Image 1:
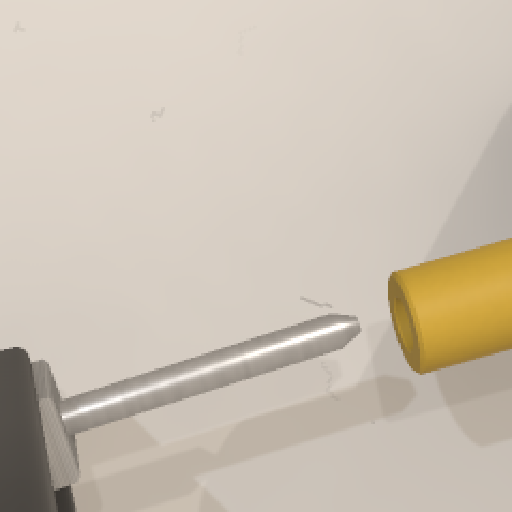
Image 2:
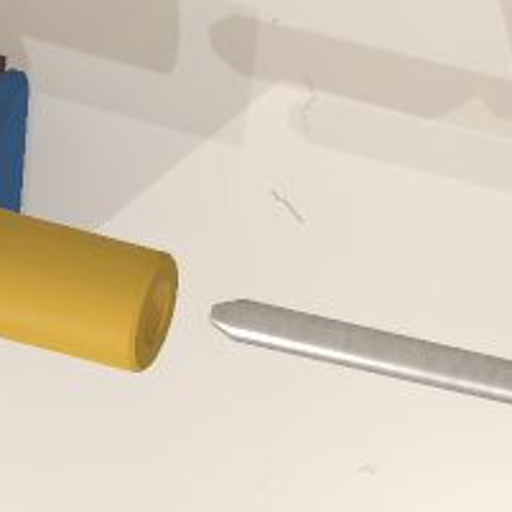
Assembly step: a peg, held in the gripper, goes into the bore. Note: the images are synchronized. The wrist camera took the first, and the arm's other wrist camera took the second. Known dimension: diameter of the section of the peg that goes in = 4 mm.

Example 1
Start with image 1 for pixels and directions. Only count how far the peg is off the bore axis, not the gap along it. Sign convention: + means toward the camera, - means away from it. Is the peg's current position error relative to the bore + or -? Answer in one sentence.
The error is -.
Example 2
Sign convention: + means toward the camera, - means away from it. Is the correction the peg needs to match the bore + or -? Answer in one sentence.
The correction is +.
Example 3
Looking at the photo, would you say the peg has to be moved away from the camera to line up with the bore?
No
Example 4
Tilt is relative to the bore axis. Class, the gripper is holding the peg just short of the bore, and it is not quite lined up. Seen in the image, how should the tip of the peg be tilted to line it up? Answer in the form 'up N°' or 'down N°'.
down 1.8°
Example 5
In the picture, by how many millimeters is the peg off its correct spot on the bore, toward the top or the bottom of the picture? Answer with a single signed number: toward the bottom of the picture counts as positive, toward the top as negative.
-1 mm
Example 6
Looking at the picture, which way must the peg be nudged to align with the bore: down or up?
Down
